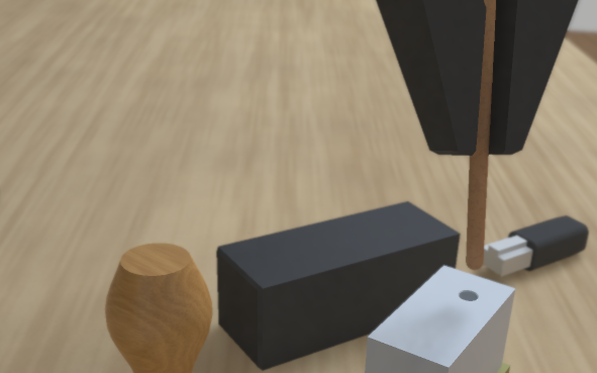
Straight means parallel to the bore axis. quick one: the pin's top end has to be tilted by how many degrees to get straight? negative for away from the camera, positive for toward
-3°
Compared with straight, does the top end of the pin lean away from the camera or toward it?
toward
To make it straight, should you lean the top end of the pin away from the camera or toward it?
away
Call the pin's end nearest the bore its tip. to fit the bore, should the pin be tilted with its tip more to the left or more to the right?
left
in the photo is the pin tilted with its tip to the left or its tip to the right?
right
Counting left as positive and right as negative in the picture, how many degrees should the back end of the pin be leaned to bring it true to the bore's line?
-5°
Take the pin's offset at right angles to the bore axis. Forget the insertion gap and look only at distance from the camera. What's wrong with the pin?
Too close to the camera.
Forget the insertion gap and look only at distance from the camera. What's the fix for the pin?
Move it away from the camera.
